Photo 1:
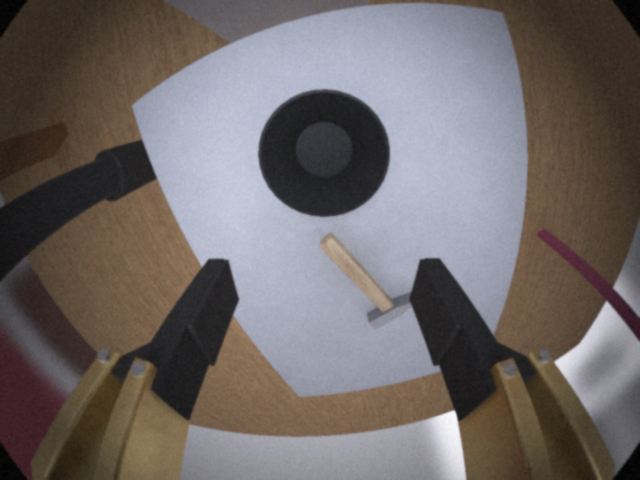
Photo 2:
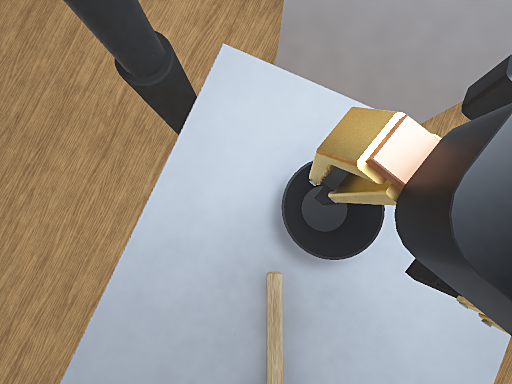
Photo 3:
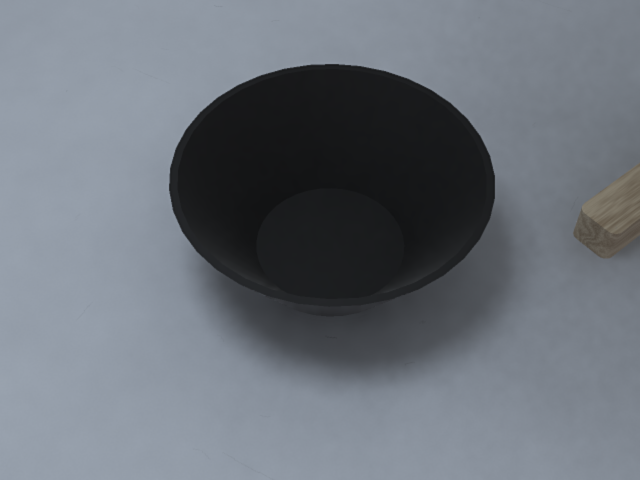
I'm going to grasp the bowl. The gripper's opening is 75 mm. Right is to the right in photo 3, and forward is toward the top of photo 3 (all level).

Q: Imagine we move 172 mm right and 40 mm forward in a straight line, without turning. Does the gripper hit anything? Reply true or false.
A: false
